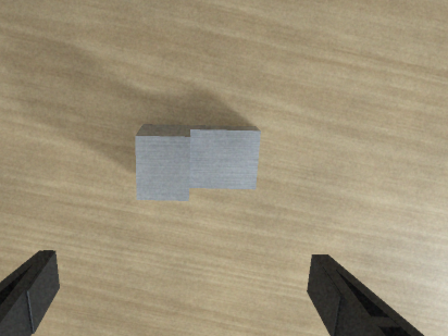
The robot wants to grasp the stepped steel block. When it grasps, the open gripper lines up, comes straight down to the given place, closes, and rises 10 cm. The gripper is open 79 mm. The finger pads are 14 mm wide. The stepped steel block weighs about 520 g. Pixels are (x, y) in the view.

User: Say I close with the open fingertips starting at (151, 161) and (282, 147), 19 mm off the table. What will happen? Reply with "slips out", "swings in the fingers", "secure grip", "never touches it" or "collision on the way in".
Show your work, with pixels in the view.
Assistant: Way in: a finger hits the stepped steel block at (148, 181).
Answer: collision on the way in
